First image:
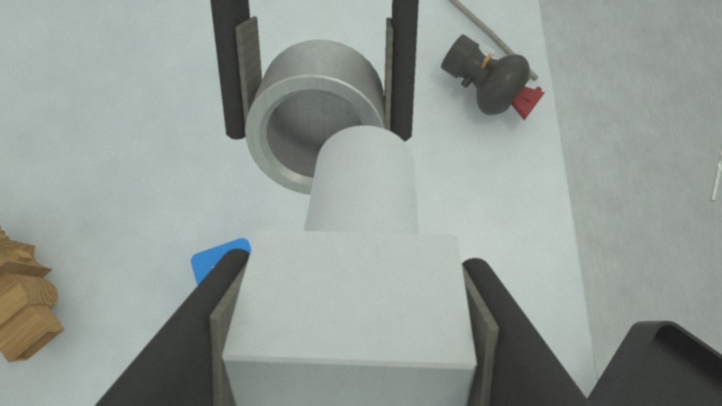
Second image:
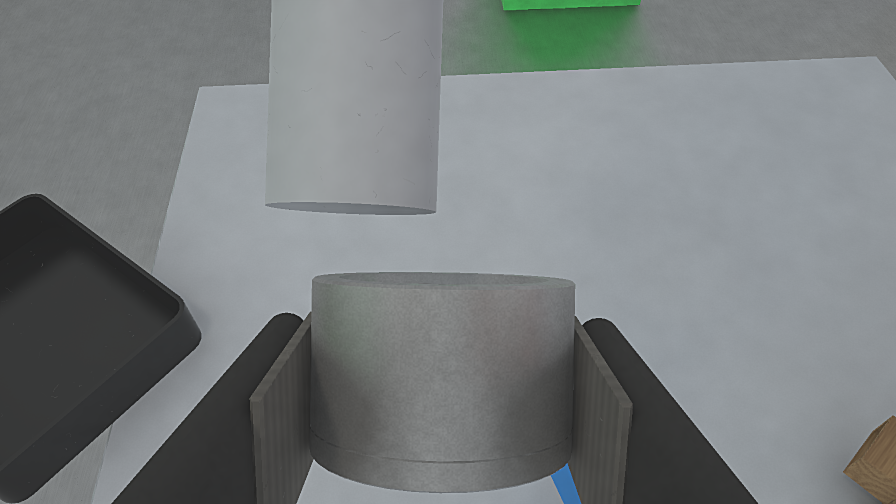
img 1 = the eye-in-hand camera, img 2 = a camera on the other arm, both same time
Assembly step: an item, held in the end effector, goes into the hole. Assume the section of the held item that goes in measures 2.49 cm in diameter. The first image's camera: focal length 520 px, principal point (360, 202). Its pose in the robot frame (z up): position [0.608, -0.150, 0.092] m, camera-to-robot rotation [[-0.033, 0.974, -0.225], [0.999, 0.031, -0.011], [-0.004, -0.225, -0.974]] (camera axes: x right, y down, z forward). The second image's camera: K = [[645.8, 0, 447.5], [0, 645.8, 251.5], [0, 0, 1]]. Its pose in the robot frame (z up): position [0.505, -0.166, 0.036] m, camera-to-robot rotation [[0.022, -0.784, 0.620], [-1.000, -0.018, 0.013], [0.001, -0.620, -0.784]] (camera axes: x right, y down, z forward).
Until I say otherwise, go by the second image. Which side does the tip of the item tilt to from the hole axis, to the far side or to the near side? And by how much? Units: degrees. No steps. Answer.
Near side, 0.7 degrees
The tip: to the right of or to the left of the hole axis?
Left
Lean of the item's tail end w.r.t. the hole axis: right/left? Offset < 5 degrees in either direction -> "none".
none
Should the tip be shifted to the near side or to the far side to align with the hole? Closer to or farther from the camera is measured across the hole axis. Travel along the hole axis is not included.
Near side
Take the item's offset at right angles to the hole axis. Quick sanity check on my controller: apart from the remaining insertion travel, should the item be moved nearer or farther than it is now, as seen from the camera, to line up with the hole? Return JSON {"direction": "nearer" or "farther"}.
{"direction": "nearer"}
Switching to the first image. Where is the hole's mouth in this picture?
(315, 140)
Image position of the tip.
(365, 168)
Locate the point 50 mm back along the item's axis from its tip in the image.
(355, 327)
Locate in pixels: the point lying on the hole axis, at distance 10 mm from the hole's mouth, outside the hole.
(311, 161)
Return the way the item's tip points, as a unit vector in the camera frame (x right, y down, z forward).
[0.04, -0.63, 0.78]
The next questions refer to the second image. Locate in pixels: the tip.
(352, 209)
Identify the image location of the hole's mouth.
(443, 277)
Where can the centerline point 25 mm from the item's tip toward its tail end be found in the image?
(357, 40)
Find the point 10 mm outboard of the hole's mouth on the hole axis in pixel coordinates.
(445, 209)
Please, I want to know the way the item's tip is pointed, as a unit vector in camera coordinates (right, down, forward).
[-0.03, 1.00, 0.00]
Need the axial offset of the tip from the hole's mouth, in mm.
9.8 mm
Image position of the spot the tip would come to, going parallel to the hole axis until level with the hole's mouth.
(351, 275)
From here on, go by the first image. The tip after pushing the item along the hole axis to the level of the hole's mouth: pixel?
(366, 147)
